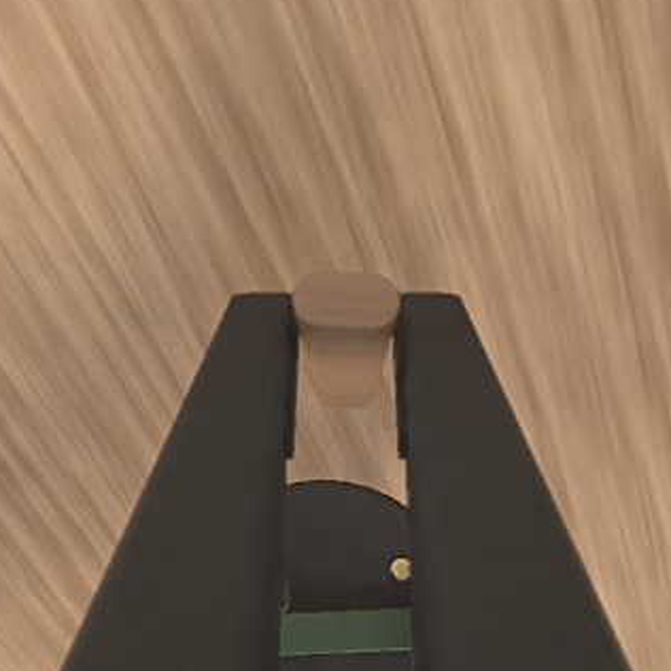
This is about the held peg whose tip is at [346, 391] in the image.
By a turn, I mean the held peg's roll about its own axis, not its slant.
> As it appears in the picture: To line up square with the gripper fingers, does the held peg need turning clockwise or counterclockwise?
counterclockwise

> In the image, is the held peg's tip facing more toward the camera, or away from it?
away

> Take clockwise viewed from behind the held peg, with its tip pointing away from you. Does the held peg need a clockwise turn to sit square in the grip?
no
